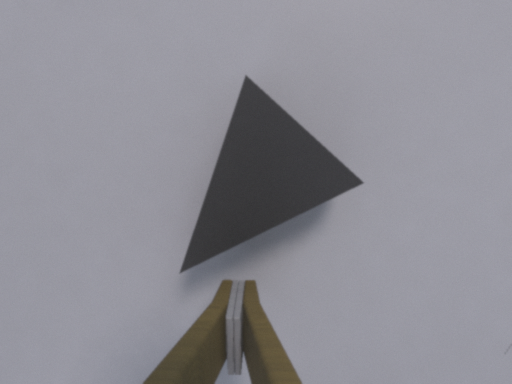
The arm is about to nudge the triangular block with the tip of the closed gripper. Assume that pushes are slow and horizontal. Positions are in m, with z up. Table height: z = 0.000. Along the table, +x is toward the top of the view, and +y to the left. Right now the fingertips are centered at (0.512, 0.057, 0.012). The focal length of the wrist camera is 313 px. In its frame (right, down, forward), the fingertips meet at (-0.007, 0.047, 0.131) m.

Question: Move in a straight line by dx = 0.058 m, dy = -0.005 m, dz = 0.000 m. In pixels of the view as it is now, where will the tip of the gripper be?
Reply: (249, 165)

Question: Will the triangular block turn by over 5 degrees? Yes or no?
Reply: Yes

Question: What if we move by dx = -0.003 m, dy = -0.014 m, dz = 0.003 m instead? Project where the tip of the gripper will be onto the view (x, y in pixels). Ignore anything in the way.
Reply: (271, 315)
